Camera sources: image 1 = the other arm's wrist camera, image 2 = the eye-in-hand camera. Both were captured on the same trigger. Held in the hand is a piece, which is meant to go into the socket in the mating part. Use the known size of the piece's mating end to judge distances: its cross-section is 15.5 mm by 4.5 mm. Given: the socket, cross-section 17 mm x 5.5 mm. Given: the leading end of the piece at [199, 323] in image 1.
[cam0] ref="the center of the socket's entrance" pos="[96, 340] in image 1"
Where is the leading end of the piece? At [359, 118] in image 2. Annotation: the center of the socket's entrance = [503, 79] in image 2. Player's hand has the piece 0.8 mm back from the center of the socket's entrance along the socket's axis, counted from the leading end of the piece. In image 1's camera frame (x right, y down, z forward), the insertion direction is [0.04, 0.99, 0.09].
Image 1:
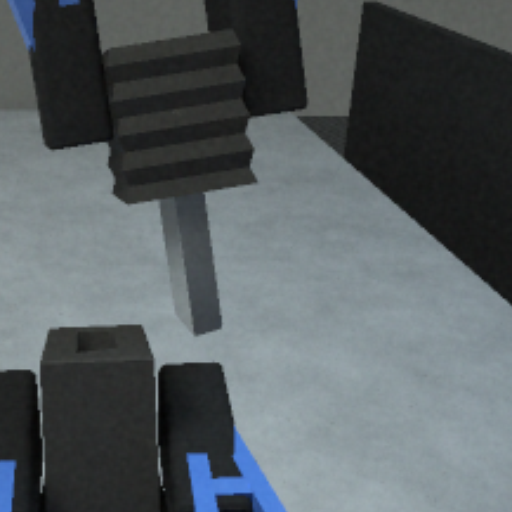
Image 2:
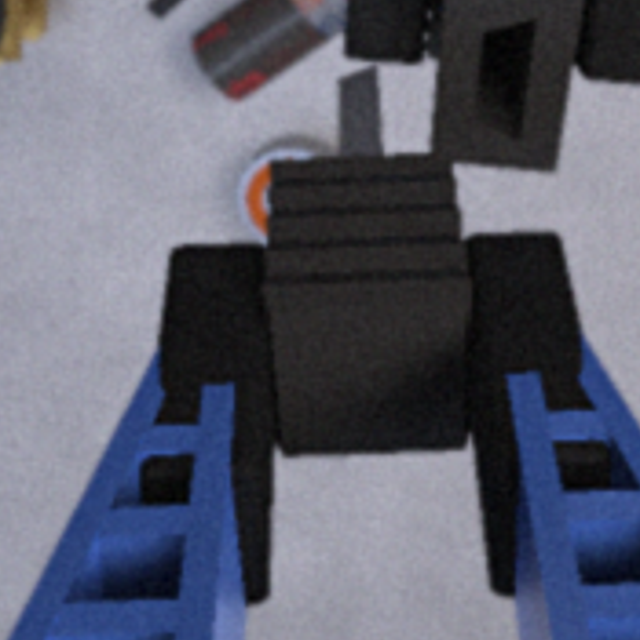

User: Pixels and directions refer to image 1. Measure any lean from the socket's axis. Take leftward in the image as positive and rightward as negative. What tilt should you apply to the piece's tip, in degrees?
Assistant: 6°
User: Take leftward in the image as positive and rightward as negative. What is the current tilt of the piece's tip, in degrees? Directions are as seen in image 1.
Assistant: -6°
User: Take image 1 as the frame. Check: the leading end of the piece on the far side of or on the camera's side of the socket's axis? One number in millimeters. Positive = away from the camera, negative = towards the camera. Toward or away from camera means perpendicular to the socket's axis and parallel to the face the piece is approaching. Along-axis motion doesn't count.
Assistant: 7
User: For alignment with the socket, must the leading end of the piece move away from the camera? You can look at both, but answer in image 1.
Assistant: No
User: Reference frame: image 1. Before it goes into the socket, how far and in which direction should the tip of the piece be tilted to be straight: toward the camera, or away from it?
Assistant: 4° toward the camera
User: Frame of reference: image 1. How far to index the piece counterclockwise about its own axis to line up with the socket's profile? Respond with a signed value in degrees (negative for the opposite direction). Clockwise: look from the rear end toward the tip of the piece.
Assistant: -5
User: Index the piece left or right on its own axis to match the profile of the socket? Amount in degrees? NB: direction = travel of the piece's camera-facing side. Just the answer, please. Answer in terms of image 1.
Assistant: Left, 5°
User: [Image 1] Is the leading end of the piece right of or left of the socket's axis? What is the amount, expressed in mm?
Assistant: Right, 15 mm
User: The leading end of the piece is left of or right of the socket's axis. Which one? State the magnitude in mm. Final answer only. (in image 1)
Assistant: Right, 15 mm
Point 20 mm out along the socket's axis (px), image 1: [90, 198]
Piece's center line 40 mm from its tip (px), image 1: [160, 48]
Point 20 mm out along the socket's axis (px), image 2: [500, 202]
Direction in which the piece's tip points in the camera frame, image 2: [0.00, -0.51, 0.86]
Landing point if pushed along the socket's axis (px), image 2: [360, 113]
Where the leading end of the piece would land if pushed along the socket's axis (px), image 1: [199, 328]
